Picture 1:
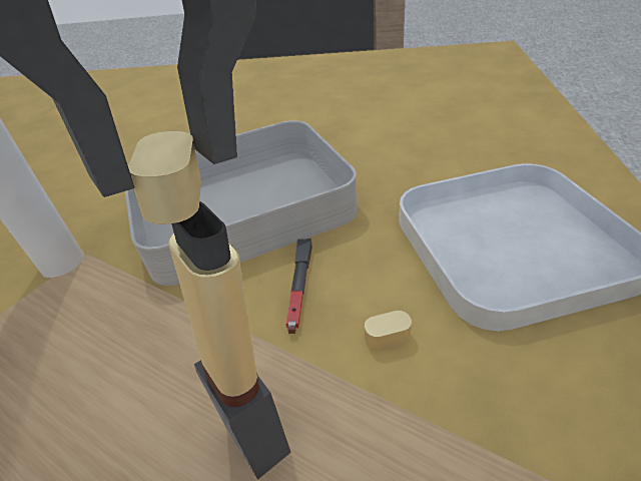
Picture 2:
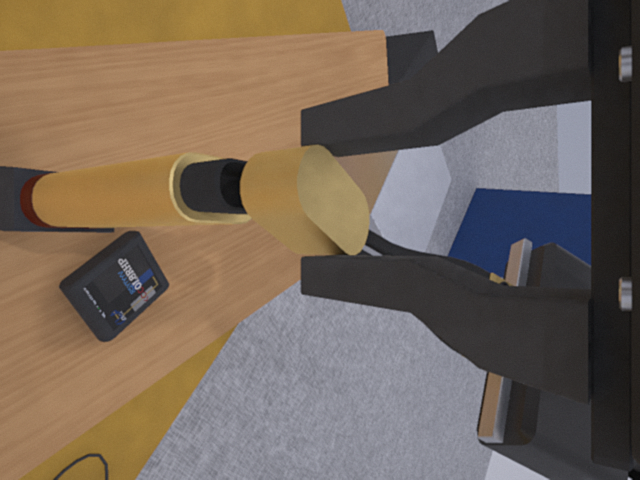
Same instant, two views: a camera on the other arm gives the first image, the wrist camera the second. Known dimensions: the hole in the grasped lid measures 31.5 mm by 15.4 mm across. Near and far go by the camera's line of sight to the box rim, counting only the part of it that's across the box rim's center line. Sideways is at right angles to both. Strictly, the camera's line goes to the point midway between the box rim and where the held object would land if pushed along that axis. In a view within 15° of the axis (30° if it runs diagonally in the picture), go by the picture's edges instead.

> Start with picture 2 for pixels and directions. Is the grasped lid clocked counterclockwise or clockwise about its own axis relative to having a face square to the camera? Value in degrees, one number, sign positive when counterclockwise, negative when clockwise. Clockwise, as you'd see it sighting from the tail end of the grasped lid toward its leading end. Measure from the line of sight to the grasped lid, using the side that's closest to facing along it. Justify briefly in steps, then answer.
Across its leading end, its midline runs from (272, 236) to (292, 177)
Square to the camera, that would run from (284, 240) to (280, 171)
So it's rolled about 32° clockwise
So: -32

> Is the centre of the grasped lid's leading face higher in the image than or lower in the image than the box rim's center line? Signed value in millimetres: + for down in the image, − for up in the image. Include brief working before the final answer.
Leading end at (282, 206), box rim at (254, 187)
Gap along the axis ≈ 11.1 mm
Pushed straight on, it lands at (251, 207)
Its miss has a component of 20.3 px down in the image
Scale that way ≈ 3.6 px/mm
Offset = 20.3 / 3.6 = 5.6 mm
So: 5.6

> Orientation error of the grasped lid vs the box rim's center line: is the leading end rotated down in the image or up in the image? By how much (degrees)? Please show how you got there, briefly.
Leading end at (282, 206)
10 mm back along its center line: (313, 204)
If it were straight, that would be at (313, 204)
The difference has a component of 0.0 px up in the image
At about 3.95 px/mm, that's 0.0 / 3.95 = 0.0 mm
Its tail end leans asin(0.0 / 10) = 0° that way
So: 0 degrees

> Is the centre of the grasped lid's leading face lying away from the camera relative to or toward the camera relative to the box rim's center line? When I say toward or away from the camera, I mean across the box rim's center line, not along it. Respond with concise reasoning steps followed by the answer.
Picture 2: leading end at (282, 206), box rim at (254, 187)
Picture 1: leading end at (173, 197), box rim at (196, 219)
Let g be the gap along the axis, d the offset away from picture 2's camera, and s the offset downward in picture 2
s ≈ 5.6 mm
In picture 2 it looks 7.0 mm out along the axis: 0.75 g + 0.67 d - 0.02 s = 7.0
In picture 1 it looks 9.0 mm out along the axis: 0.85 g - 0.49 d - 0.22 s = 9.0
Solving: g = 11.0 mm, d = -1.7 mm
So: Toward

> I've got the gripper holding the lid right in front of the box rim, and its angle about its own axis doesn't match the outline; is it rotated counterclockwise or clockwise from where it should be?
It's rotated 27° clockwise from where it should be.

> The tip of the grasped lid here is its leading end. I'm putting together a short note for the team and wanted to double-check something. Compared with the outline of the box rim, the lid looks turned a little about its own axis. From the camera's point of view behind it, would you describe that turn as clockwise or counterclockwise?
Clockwise

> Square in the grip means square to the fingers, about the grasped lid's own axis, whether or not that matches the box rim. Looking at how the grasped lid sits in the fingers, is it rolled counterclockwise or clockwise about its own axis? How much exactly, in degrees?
Clockwise, 27 degrees
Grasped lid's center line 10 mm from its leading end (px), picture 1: (167, 171)
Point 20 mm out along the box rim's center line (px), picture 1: (185, 170)
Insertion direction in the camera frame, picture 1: [0.00, 0.80, 0.60]
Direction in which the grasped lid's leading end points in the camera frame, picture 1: [0.00, 0.80, 0.60]
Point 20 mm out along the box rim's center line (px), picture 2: (312, 182)
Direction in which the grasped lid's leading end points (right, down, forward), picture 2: [-0.83, 0.00, 0.56]
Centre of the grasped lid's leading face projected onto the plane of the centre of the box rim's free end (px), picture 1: (180, 223)
